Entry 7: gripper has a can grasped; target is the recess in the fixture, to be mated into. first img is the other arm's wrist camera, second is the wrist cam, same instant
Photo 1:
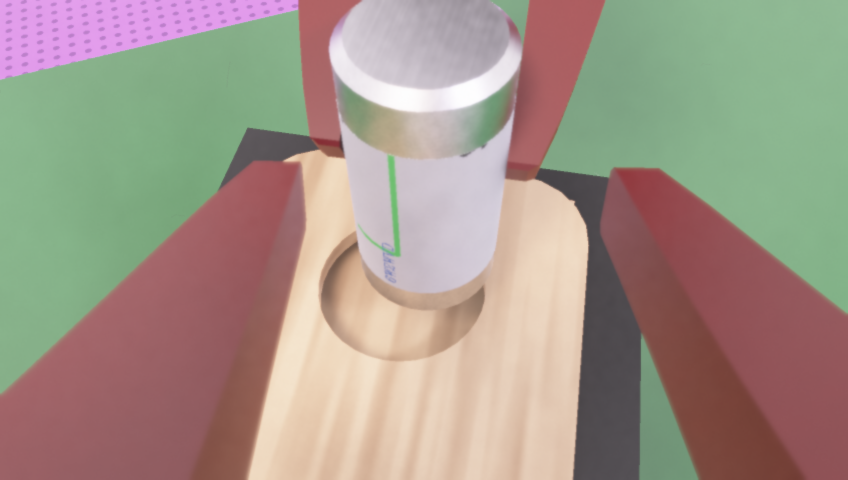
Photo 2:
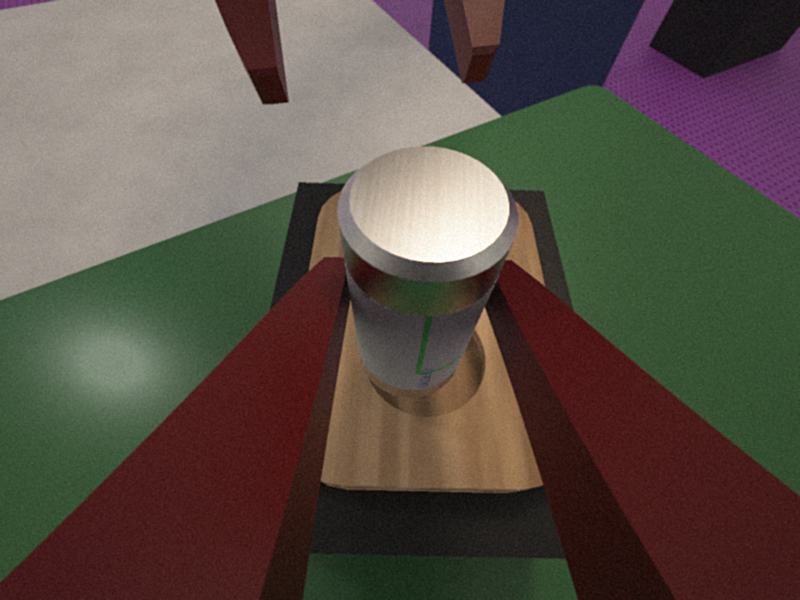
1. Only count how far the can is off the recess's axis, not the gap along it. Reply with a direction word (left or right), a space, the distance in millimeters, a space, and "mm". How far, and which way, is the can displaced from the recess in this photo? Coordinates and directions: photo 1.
right 5.7 mm
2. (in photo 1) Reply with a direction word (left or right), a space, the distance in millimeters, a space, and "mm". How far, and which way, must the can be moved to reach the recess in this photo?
left 5.7 mm
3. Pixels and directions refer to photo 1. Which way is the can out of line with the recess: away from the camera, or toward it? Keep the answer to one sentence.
It is out of line away from the camera.
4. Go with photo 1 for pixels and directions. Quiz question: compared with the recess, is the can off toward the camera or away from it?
Away from it
